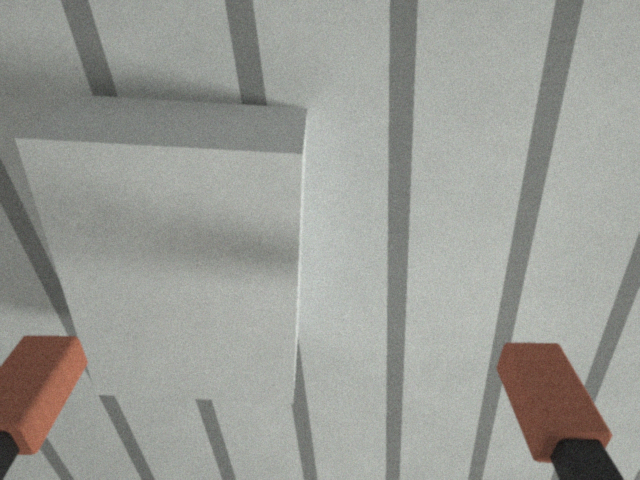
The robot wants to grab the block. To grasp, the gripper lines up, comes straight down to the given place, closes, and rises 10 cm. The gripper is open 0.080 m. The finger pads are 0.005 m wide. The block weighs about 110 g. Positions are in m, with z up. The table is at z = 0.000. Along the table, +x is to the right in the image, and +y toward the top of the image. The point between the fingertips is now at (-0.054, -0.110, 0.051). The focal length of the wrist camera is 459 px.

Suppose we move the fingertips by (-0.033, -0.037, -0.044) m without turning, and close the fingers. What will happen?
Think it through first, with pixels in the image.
Open fingertips: (75, 328) and (326, 332)
Their height above the table: 0.007 m
Way in: clear.
The fingers overlap it by 0.023 m from their tips.
Width at the pads: 0.055 m
Once gripped, the pads press on it head-on.
Weight: about 110 g
Center of mass: (195, 260), 0.033 m horizontally from the middle of where it's gripped
The pads can hold that.
Answer: It's held firmly, and lifts cleanly.
